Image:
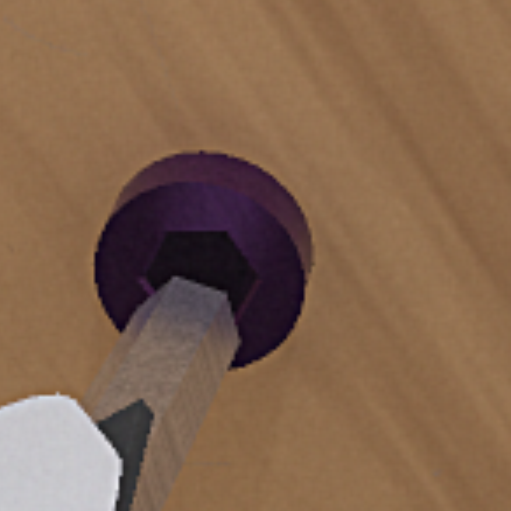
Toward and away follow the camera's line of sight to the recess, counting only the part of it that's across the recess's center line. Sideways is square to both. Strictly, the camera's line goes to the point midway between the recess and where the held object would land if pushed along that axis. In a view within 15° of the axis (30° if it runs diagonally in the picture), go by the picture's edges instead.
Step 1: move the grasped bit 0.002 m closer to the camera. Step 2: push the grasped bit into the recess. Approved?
Not yet. Swing the grasped bit's back end 4° right and 4° farther from the camera, pivoting on its tip. Twist it 18° counterclockwise, as seen from its back end. Then make that move, and slide it straight in.
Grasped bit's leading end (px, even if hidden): (190, 322)
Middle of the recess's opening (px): (199, 279)
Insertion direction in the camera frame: [0.00, -0.55, 0.84]
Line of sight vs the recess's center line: 28°
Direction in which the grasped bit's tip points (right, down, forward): [0.04, -0.46, 0.88]
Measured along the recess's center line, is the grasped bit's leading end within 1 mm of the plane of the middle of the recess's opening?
No
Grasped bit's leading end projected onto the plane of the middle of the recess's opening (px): (199, 295)
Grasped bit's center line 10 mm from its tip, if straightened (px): (172, 377)
